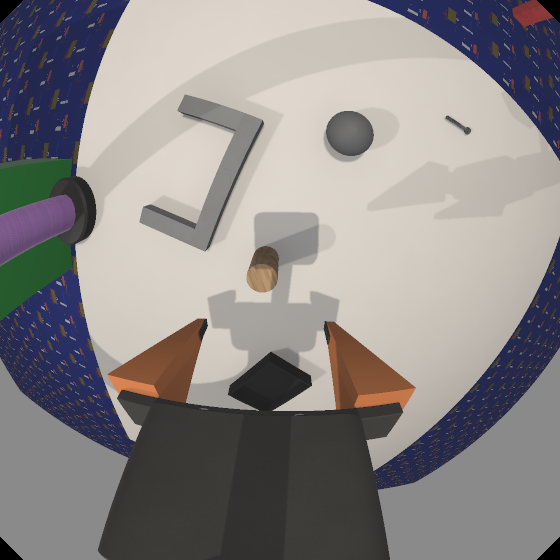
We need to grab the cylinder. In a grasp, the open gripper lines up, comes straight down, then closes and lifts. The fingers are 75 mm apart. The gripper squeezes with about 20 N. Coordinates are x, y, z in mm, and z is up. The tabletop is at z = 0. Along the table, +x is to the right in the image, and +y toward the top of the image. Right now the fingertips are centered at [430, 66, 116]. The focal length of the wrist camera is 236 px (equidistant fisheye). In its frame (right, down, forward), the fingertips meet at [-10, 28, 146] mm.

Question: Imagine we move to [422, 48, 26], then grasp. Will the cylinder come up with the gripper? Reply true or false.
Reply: false

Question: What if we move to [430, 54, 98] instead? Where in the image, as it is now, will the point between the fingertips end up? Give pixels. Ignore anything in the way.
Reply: [267, 322]

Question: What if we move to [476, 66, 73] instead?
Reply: [326, 291]

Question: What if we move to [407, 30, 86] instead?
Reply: [241, 336]

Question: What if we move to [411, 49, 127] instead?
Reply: [234, 354]

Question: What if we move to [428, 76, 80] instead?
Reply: [264, 284]

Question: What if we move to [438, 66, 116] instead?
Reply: [276, 324]

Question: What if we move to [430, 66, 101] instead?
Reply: [266, 311]

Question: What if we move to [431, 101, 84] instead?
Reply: [267, 253]
